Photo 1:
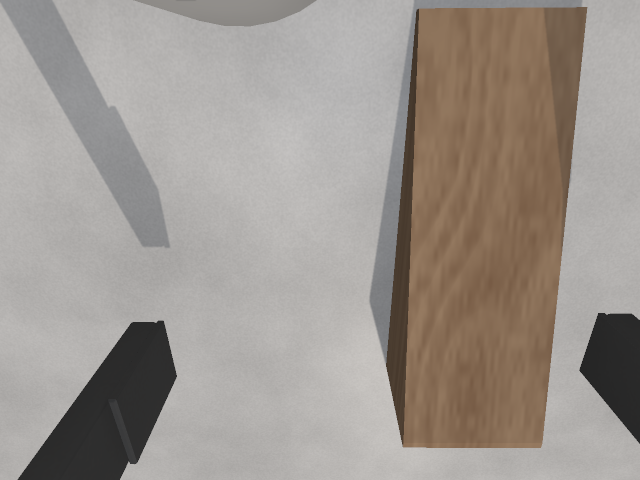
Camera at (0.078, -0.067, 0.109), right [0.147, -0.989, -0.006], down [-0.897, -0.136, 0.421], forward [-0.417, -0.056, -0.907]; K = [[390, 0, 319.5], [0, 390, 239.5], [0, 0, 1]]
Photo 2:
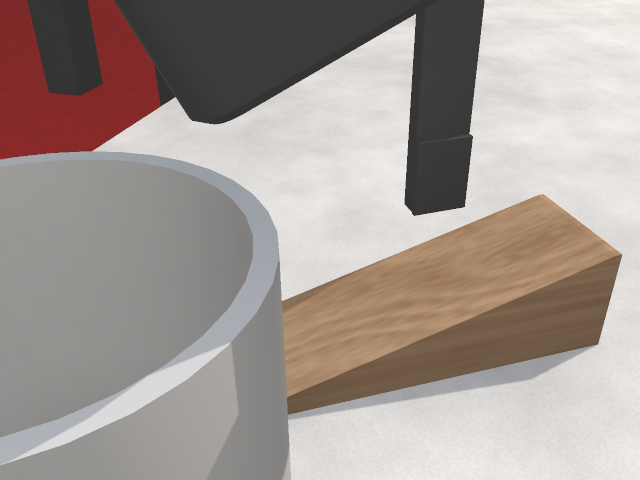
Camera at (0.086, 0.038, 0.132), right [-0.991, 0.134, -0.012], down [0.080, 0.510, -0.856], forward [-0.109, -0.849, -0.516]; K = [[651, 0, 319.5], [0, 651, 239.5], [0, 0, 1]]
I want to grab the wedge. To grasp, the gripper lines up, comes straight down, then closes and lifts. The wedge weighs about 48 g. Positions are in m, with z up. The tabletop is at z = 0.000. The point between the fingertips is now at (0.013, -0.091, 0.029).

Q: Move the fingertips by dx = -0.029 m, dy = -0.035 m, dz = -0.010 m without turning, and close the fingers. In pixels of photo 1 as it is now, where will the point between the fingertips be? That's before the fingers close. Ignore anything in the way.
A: (462, 409)

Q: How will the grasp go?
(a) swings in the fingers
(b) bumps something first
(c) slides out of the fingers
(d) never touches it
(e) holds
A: e
